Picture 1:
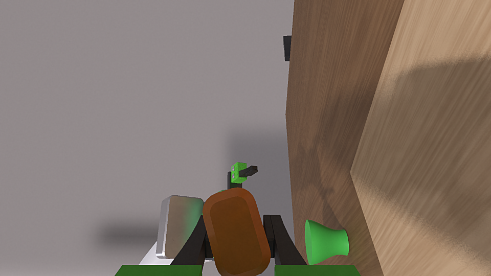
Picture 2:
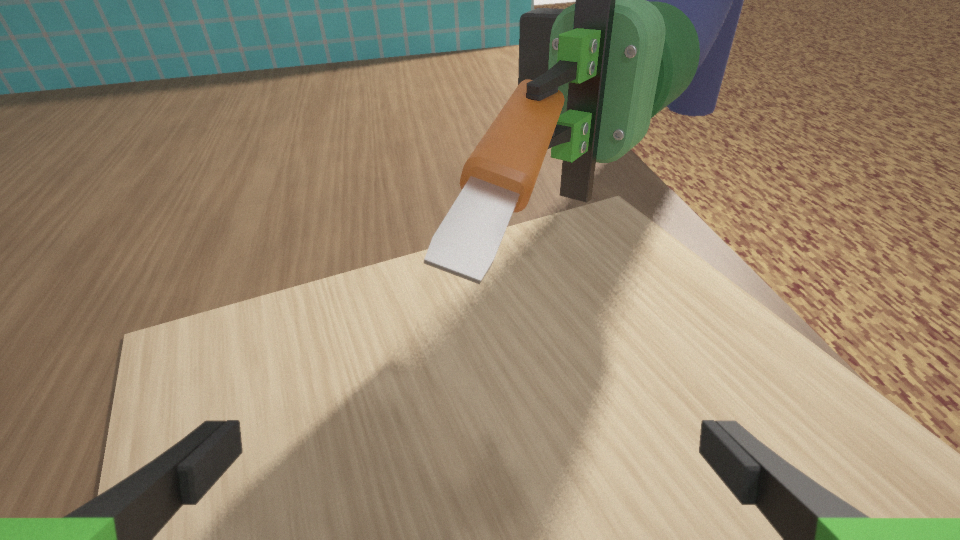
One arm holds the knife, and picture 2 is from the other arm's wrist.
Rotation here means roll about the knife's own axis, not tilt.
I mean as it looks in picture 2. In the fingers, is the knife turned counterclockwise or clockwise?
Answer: Clockwise
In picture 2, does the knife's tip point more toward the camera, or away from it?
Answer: Toward
